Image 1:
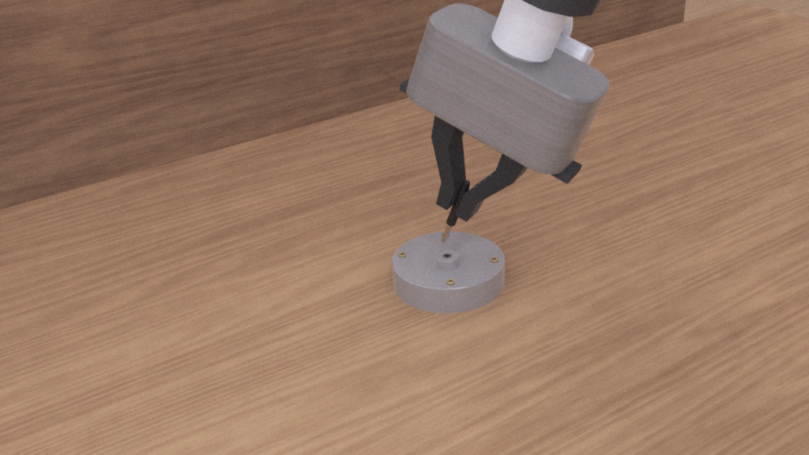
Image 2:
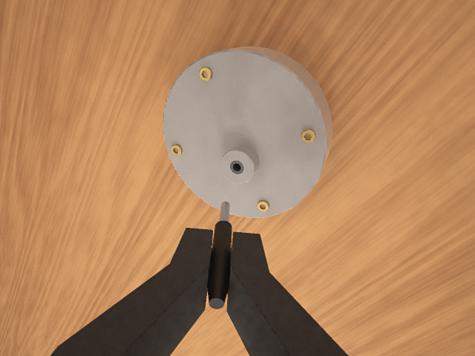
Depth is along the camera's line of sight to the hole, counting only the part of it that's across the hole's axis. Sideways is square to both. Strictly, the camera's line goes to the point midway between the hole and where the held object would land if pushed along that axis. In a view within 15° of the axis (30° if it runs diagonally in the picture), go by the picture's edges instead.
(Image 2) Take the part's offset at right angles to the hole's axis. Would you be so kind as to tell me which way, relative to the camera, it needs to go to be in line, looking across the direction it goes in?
Toward the camera
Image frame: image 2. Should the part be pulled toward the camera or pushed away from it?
pulled
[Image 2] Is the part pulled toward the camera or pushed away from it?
pushed
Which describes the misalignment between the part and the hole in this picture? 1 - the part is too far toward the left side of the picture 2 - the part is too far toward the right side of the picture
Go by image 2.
2
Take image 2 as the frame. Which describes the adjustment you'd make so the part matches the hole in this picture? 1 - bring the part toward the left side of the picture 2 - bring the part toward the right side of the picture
1
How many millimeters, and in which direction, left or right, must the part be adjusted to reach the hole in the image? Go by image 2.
8 mm, left
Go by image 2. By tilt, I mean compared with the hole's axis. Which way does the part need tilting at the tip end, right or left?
Right
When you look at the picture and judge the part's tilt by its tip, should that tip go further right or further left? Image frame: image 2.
The tip should go further right.
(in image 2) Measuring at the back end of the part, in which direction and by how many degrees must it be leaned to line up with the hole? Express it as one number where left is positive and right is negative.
+17.0°
